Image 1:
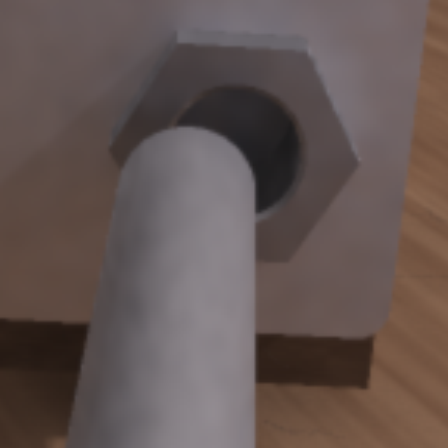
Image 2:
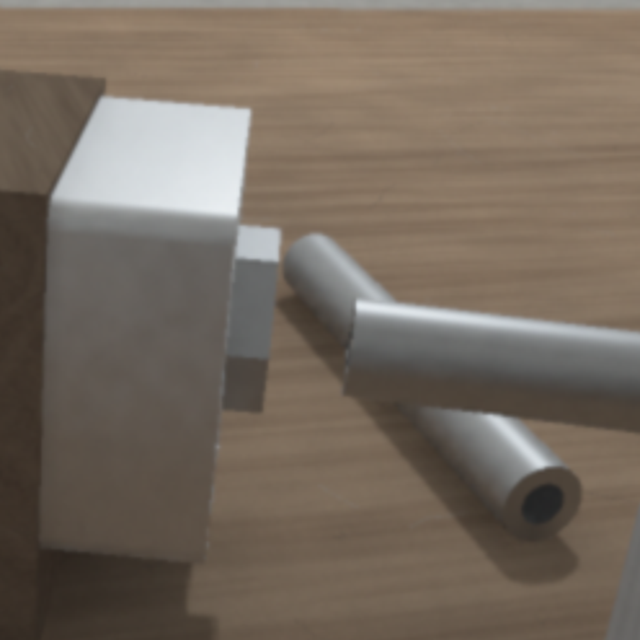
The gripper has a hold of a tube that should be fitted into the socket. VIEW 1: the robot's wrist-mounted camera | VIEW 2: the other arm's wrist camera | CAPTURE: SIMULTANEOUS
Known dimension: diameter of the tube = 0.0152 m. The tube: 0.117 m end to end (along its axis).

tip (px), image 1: [186, 194]
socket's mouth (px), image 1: [234, 156]
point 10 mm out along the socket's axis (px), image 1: [236, 183]
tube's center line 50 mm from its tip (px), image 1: [166, 388]
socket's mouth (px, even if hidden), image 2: [271, 321]
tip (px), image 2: [349, 347]
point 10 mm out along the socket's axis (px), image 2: [334, 327]
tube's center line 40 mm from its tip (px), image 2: [612, 379]
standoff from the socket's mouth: 12 mm
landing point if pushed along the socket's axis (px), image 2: [269, 339]
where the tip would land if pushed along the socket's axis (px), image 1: [186, 160]
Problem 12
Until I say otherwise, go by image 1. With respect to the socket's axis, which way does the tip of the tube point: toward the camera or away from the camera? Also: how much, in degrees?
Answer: toward, 0.9 degrees
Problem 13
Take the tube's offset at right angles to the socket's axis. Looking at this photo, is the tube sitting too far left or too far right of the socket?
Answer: It's sitting too far left.
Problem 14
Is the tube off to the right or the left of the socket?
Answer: It's off to the left.
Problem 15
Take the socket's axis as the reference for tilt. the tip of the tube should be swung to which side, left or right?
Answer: left
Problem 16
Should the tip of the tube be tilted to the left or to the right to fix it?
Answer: The tip should be tilted to the left.
